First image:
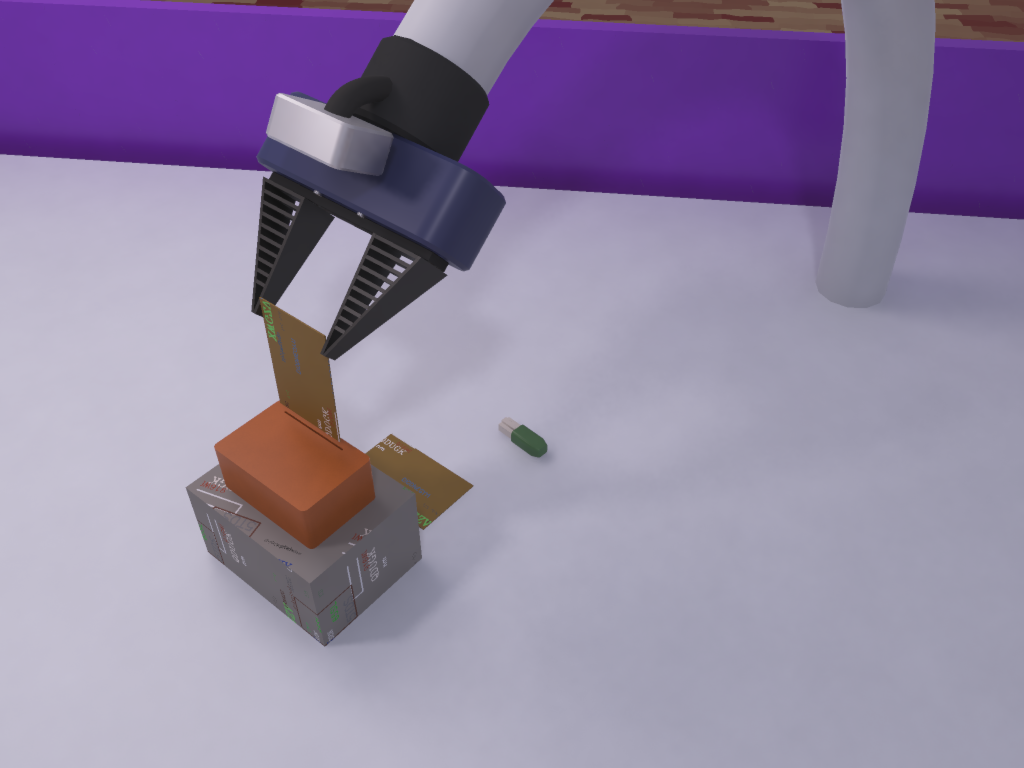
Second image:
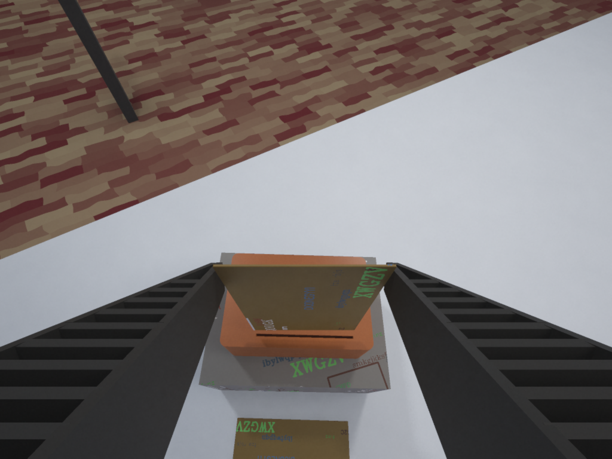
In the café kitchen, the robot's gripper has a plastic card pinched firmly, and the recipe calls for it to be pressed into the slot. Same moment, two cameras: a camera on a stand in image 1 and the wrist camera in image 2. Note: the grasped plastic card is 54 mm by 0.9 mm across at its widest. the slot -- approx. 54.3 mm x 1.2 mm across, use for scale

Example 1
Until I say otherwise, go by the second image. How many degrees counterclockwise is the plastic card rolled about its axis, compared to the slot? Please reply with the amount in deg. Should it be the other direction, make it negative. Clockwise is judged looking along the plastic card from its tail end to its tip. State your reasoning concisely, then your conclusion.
Across its tip, its midline runs from (256,329) to (351,329)
Matched to the slot, that would run from (256,328) to (351,330)
So it's rolled about 1° counterclockwise
Answer: +1
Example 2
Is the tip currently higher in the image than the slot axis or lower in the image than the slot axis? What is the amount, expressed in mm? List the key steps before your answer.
Tip at (303,329), slot at (304,336)
Gap along the axis ≈ 9.1 mm
Pushed straight in, it lands at (303,332)
Its miss has a component of 3.2 px up in the image
Scale that way ≈ 1.85 px/mm
Offset = 3.2 / 1.85 = 1.7 mm
Answer: Higher, 1.7 mm
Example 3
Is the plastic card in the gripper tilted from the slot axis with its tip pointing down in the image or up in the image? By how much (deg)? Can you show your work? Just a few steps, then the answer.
Tip at (303,329)
50 mm back along its center line: (304,301)
If it were straight, that would be at (308,301)
The difference has a component of 0.2 px down in the image
At about 2.49 px/mm, that's 0.2 / 2.49 = 0.1 mm
Its tail end leans asin(0.1 / 50) = 0° that way
Answer: 0°
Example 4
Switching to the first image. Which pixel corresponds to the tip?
(309,421)
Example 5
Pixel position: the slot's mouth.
(313,430)
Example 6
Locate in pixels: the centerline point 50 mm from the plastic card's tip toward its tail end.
(299,362)
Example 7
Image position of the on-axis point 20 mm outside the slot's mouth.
(308,407)
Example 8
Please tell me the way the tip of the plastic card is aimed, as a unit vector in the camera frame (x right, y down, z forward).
[-0.03, 0.73, 0.69]
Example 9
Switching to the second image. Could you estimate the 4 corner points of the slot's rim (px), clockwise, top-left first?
(258,333), (351,336), (351,338), (257,336)
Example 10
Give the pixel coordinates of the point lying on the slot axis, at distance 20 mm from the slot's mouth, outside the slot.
(306,328)
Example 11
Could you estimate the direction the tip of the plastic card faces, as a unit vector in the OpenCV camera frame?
[0.00, 0.51, 0.86]
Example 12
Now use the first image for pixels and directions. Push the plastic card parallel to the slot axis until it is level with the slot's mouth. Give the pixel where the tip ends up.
(311,432)
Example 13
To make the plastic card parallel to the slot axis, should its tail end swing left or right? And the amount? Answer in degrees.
Left, 1°
